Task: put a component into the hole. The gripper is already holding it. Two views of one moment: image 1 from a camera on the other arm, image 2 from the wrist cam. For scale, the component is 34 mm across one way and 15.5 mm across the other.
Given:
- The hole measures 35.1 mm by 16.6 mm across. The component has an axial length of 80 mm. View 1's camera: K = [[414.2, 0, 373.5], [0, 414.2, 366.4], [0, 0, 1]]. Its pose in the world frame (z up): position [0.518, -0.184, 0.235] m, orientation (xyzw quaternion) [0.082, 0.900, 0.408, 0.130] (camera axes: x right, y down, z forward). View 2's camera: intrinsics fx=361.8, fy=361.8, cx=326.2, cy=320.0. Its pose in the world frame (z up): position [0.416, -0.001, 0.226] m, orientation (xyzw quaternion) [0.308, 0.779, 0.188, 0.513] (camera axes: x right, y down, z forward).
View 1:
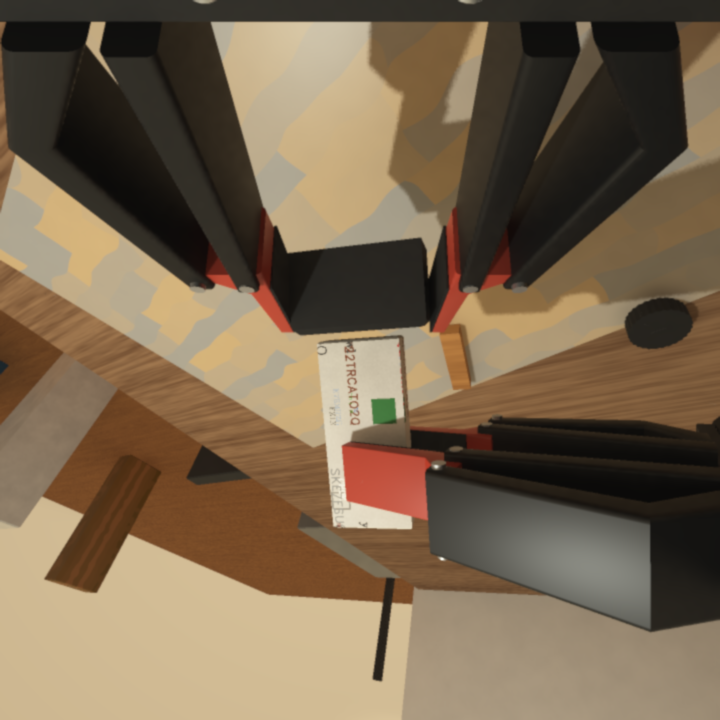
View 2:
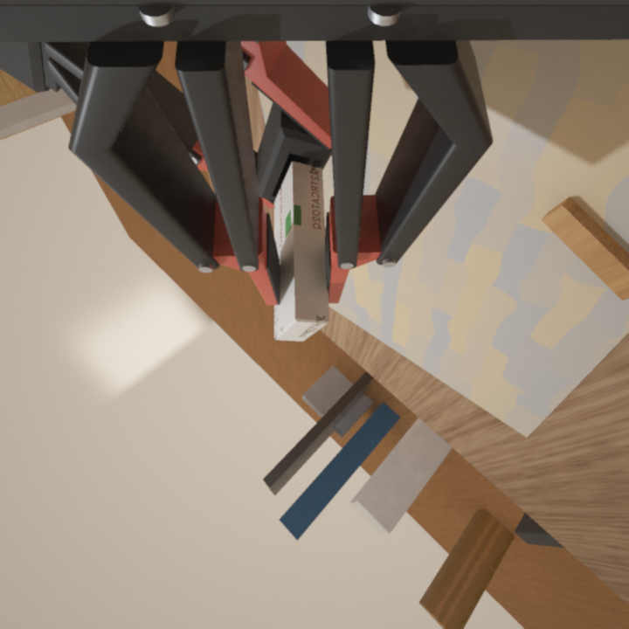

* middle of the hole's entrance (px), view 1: [359, 330]
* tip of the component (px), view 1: [361, 338]
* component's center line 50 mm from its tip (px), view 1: [370, 453]
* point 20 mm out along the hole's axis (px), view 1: [363, 378]
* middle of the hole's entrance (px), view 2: [294, 179]
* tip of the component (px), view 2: [296, 185]
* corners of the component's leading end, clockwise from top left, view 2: [293, 161], [320, 168], [299, 204], [276, 200]
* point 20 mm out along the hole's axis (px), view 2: [295, 212]
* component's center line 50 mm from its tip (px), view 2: [298, 272]
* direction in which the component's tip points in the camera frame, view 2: [-0.04, -0.96, 0.29]
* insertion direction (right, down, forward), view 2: [-0.04, -0.96, 0.29]
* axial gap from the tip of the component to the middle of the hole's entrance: 3.2 mm
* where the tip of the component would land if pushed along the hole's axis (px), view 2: [296, 179]
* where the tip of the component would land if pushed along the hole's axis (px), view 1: [360, 330]

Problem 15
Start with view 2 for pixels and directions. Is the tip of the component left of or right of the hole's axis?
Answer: right

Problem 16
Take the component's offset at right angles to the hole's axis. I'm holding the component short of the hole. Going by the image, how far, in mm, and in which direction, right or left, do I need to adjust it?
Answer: 1.0 mm, left

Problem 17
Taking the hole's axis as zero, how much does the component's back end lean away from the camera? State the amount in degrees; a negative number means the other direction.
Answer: 0

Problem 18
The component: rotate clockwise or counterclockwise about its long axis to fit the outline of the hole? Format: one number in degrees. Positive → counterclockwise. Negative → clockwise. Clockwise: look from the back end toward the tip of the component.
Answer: 0

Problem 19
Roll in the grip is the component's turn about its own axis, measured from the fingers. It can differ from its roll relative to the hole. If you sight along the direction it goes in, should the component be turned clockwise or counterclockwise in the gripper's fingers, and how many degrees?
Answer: Counterclockwise, 21 degrees

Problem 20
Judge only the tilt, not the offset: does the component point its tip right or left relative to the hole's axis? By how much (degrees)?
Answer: 0 deg
